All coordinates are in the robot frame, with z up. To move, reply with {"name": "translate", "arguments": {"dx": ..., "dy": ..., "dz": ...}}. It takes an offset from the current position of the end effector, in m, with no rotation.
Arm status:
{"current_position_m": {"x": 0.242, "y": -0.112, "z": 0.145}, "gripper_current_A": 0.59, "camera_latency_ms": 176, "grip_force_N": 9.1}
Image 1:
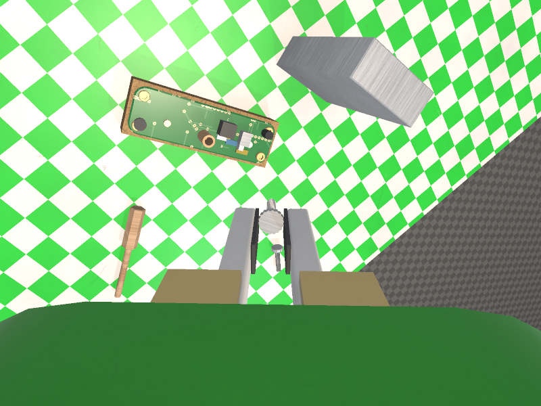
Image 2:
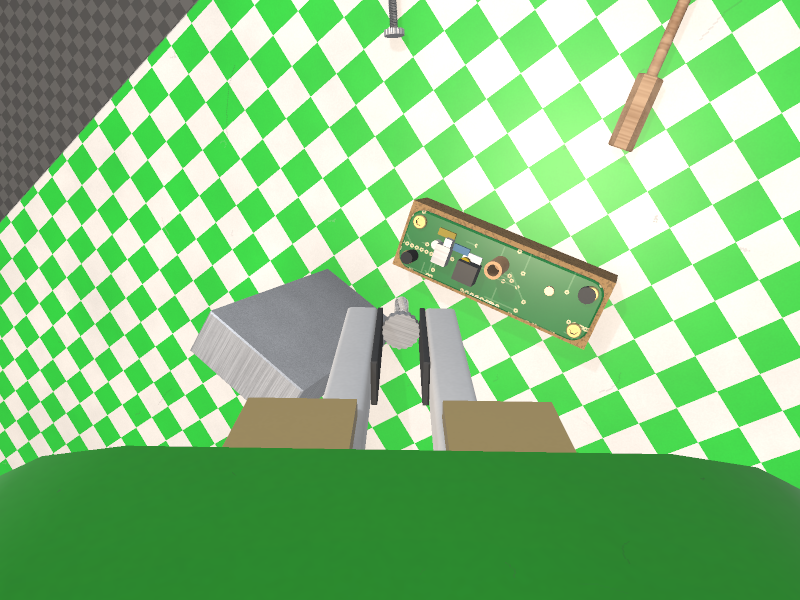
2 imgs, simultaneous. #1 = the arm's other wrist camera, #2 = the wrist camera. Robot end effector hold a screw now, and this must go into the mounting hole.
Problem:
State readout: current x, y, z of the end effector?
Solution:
{"x": 0.242, "y": -0.112, "z": 0.145}
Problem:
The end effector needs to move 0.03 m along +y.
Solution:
{"name": "translate", "arguments": {"dx": 0.000, "dy": 0.030, "dz": 0.000}}
